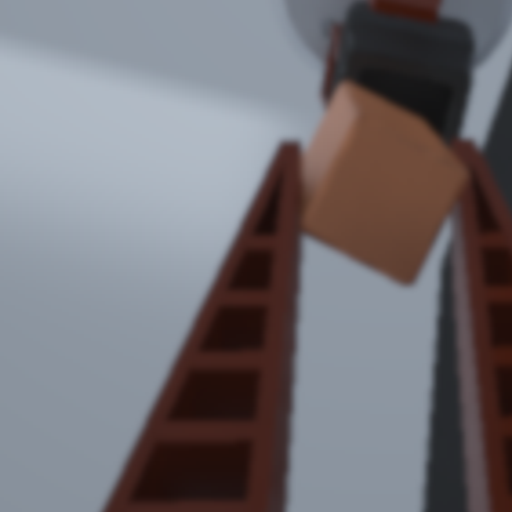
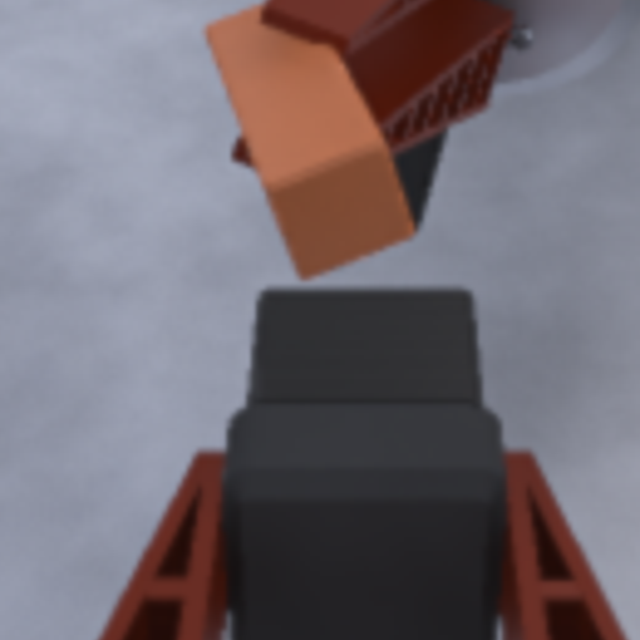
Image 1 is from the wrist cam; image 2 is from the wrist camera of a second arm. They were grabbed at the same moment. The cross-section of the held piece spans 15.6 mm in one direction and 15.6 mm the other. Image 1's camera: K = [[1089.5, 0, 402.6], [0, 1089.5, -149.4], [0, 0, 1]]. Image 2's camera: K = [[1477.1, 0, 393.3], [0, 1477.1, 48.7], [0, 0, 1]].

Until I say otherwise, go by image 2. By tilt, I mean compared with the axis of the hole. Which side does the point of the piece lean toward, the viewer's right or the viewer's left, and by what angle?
The viewer's right, 15°
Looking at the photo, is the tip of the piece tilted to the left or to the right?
To the right.
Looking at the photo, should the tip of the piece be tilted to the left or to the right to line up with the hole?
To the left.
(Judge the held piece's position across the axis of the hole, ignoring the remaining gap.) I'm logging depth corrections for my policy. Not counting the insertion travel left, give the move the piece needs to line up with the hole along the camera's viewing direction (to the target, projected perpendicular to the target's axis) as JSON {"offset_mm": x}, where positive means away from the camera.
{"offset_mm": 6}
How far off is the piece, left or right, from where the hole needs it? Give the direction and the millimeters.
3 mm left
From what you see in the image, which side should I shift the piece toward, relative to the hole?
The right
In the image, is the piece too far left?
Yes
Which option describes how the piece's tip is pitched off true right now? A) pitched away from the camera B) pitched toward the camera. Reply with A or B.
B
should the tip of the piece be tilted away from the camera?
yes
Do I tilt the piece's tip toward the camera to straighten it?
No.
